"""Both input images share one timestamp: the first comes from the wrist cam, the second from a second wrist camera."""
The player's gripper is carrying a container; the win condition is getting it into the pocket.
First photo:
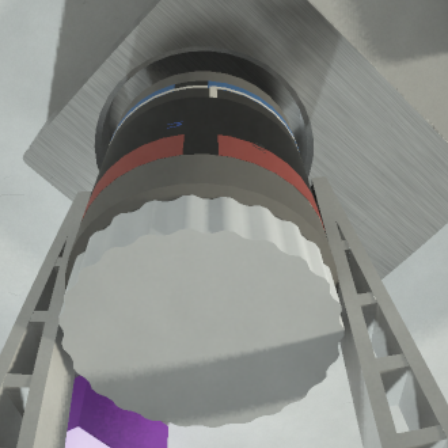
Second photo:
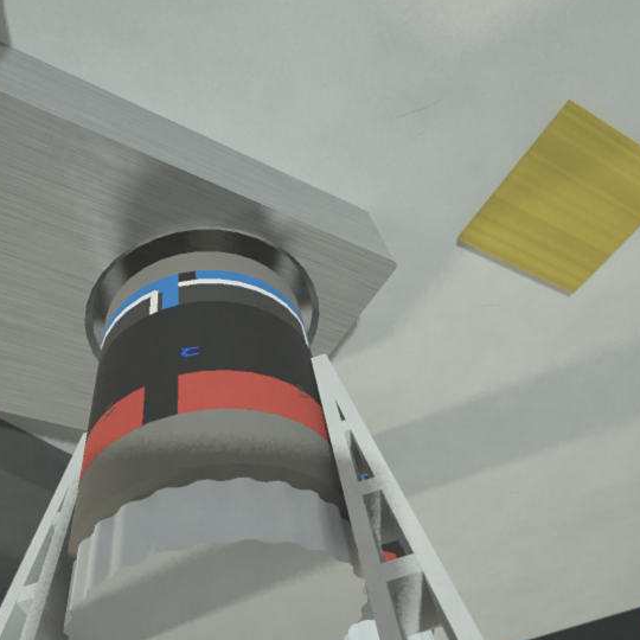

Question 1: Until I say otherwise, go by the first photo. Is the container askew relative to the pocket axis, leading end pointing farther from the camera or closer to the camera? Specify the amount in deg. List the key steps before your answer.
Leading end at (203, 156)
50 mm back along its center line: (202, 241)
If it were straight, that would be at (201, 240)
The difference has a component of 0.7 px farther from the camera
At about 3.12 px/mm, that's 0.7 / 3.12 = 0.2 mm
Its back end leans asin(0.2 / 50) = 0° that way
So: 0°
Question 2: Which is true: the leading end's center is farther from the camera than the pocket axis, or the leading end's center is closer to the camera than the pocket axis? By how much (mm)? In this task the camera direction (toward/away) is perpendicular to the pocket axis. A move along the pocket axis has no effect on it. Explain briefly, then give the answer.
The first photo: leading end at (203, 156), pocket at (203, 153)
The second photo: leading end at (205, 328), pocket at (205, 326)
Let g be the gap along the axis, d the offset away from the first photo's camera, and s the offset to the right in the first photo
s ≈ 0.0 mm
In the first photo it looks 1.1 mm out along the axis: 0.44 g + 0.9 d = 1.1
In the second photo it looks 0.7 mm out along the axis: 0.66 g - 0.74 d + 0.16 s = 0.7
Solving: g = 1.6 mm, d = 0.5 mm
So: Farther, 0.5 mm
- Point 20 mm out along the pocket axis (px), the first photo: (203, 181)
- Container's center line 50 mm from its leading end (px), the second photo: (212, 459)
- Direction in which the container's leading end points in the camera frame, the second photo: [-0.13, -0.56, 0.82]
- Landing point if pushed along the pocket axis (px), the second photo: (205, 325)
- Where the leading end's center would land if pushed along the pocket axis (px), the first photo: (203, 154)
